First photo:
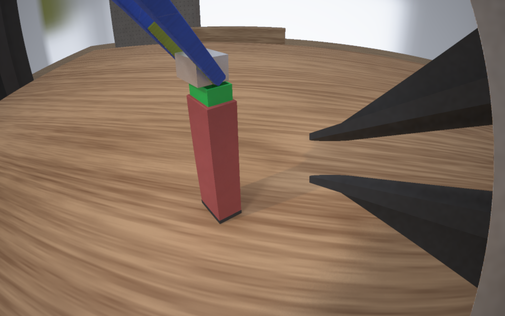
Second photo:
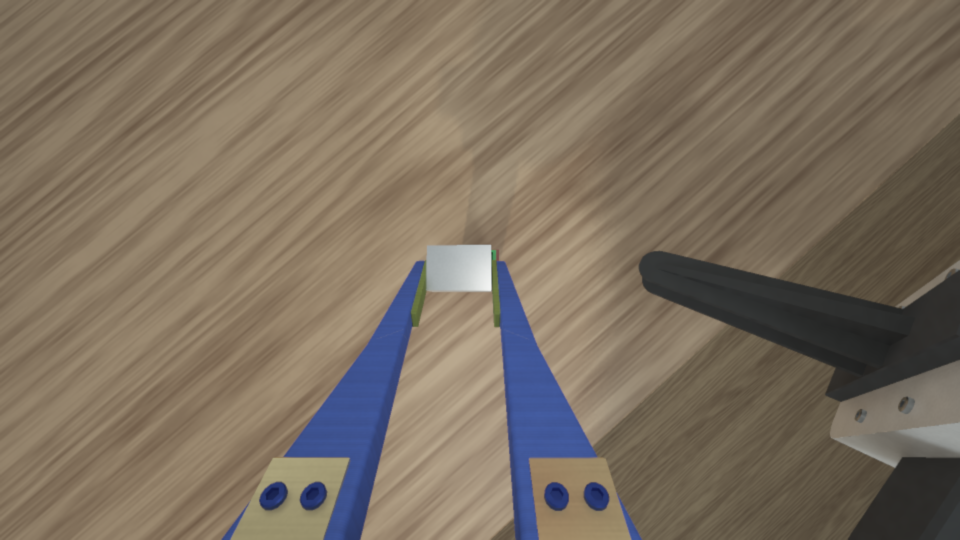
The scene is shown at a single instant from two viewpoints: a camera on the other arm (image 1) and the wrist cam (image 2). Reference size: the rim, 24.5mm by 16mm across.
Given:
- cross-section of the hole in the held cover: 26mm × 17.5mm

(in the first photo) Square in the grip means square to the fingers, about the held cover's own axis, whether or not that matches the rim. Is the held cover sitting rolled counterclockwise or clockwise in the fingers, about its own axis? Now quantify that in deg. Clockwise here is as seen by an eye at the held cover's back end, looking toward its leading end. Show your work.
Across its leading end, its midline runs from [186, 82] to [216, 75]
Square in the fingers, that would run from [186, 82] to [216, 75]
So it's rolled about 0°
Answer: 0°

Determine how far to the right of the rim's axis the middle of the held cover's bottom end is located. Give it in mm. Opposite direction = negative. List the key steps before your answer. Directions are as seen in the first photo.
Leading end at [201, 78], rim at [209, 81]
Gap along the axis ≈ 1.4 mm
Pushed straight on, it lands at [201, 80]
Its miss has a component of 7.4 px left
Scale that way ≈ 1.7 px/mm
Offset = 7.4 / 1.7 = 4.4 mm
Answer: -4.4

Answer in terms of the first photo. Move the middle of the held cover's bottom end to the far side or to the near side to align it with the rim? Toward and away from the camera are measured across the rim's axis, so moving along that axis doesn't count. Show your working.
Leading end at [201, 78], rim at [209, 81]
Gap along the axis ≈ 1.4 mm
Pushed straight on, it lands at [201, 80]
Its miss has a component of 1.3 px to the far side
Scale that way ≈ 0.55 px/mm
Offset = 1.3 / 0.55 = 2.4 mm
Answer: near side
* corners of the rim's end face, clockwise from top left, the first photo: [188, 79], [211, 73], [232, 83], [206, 90]
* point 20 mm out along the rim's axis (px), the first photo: [207, 48]
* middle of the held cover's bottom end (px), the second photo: [461, 271]
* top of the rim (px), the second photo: [470, 265]
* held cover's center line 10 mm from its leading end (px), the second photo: [459, 269]
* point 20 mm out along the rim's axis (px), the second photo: [468, 261]
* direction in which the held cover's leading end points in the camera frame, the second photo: [0.03, 0.10, 0.99]
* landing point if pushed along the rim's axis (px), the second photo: [462, 271]

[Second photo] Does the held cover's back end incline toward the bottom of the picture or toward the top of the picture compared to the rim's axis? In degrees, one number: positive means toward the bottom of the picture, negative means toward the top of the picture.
-1

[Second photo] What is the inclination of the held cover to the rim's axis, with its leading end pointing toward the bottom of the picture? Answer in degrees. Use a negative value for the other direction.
1
